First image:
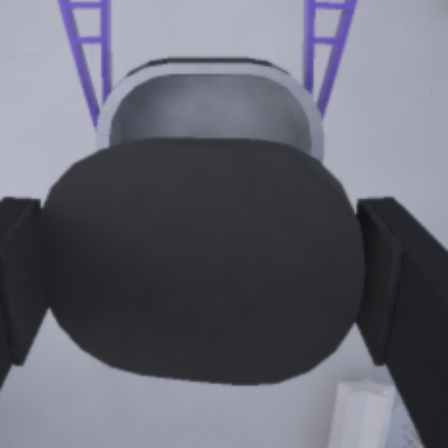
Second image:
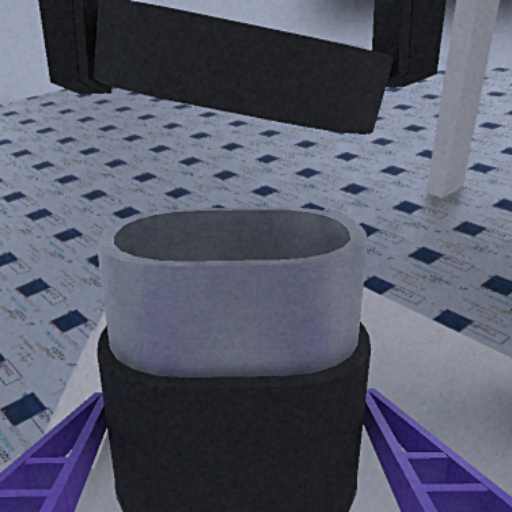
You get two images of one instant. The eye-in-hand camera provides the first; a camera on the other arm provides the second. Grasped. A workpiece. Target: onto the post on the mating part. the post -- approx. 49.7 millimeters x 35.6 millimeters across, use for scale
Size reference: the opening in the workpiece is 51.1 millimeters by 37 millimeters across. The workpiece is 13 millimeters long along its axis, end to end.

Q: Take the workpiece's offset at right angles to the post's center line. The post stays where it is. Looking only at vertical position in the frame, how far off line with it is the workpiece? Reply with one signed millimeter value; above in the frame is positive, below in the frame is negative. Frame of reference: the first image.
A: -16 mm
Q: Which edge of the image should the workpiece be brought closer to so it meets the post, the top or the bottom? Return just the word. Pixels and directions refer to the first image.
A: top
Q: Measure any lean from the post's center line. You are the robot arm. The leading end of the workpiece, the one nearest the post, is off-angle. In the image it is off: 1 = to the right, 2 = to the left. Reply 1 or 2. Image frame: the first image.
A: 1
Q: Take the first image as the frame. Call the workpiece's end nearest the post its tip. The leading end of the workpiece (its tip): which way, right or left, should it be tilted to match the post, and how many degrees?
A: Left, 11°
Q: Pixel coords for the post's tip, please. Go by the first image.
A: (210, 146)
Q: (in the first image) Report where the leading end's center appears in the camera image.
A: (206, 248)
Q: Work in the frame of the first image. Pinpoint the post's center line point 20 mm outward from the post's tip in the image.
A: (212, 158)
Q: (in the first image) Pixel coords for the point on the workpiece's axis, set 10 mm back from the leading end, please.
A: (194, 265)
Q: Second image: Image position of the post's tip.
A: (231, 232)
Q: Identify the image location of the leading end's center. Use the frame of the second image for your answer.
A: (235, 103)
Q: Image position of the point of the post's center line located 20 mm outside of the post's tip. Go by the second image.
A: (229, 119)
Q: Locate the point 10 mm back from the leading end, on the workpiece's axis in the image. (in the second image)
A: (245, 47)
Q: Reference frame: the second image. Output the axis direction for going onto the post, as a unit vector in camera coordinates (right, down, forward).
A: [0.02, 0.89, 0.45]
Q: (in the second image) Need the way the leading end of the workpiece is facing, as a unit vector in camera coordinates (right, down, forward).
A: [-0.18, 0.88, 0.43]
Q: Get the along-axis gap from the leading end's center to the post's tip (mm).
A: 21
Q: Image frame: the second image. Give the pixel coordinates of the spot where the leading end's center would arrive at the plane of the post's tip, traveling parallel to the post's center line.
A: (236, 209)
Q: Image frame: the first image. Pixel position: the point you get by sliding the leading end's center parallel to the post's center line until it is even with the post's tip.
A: (205, 221)
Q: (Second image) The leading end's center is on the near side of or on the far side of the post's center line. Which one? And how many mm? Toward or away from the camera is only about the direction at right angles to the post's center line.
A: 16 mm to the far side
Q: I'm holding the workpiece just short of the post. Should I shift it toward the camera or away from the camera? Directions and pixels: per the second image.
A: I should shift it toward the camera.
